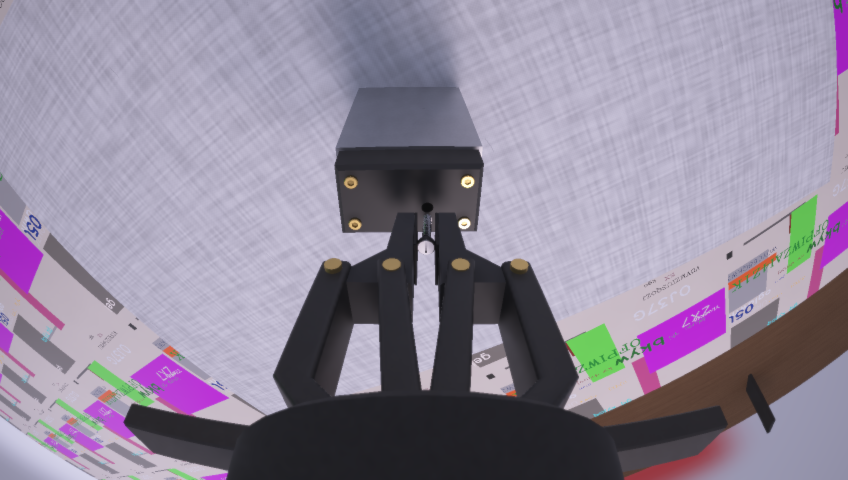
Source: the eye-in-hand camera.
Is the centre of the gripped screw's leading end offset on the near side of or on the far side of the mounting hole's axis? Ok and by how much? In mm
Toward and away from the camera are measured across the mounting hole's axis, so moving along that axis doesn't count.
3.5 mm to the far side

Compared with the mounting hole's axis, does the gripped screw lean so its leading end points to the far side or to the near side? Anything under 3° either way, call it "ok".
Far side

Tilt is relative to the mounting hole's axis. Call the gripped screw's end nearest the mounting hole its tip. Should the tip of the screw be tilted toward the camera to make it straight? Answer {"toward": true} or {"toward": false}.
{"toward": true}

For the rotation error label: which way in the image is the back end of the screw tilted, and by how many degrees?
Left, 3°
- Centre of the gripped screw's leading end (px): (427, 217)
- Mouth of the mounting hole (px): (427, 207)
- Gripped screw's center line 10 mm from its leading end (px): (426, 233)
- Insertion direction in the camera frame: [-0.03, -0.61, 0.79]
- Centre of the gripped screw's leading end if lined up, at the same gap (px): (427, 209)
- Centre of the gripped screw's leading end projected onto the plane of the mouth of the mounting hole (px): (427, 215)
